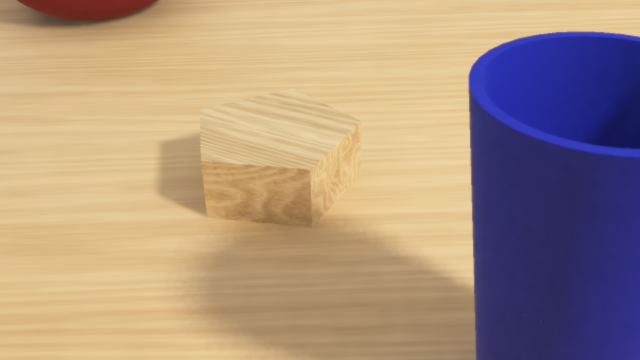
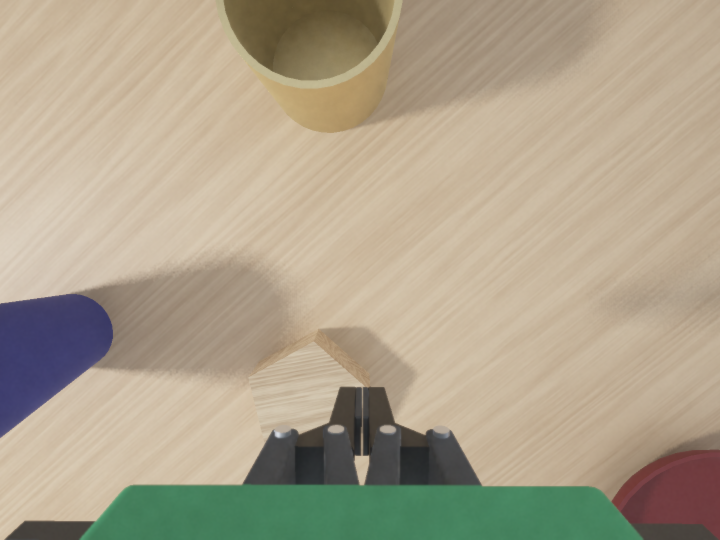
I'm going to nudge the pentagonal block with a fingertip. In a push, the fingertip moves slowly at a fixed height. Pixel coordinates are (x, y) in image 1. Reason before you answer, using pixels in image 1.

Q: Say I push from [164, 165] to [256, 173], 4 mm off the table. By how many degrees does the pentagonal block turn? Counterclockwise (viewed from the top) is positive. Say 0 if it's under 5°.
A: Center of mass: [274, 155]
The line of the push goes through the center of mass.
That leaves almost no lever to turn it.
Answer: 0
